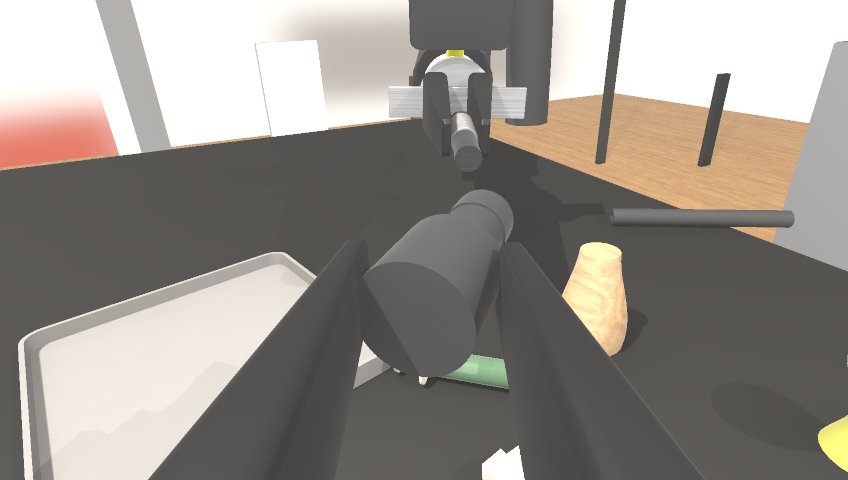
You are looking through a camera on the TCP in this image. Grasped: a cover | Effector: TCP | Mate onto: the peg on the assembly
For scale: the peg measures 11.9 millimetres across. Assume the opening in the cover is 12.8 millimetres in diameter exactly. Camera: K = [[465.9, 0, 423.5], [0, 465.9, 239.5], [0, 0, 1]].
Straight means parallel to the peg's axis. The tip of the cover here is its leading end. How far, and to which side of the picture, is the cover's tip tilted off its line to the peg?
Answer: 18° to the right
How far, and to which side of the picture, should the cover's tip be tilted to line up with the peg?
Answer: 18° to the left
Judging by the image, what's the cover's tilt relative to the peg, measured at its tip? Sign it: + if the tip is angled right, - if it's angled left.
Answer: 18°
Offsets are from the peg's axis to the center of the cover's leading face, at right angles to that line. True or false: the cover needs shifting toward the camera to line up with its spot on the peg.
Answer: False
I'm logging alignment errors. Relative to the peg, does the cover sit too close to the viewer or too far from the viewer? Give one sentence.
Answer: It sits too close to the viewer.
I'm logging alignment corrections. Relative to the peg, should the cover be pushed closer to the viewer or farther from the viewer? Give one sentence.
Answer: It should be pushed farther from the viewer.
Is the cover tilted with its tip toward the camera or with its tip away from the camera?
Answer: It's tilted 6° with its tip away from the camera.
